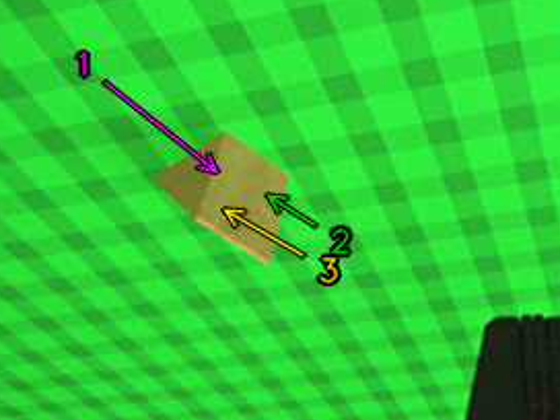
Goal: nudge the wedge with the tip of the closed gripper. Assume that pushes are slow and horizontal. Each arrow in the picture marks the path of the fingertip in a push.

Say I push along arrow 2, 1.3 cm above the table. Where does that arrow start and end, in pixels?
From [315, 225] to [268, 196]

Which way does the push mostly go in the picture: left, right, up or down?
left

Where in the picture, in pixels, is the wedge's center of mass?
[224, 198]

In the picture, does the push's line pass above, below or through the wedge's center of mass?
Above it

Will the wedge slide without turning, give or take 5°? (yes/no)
no
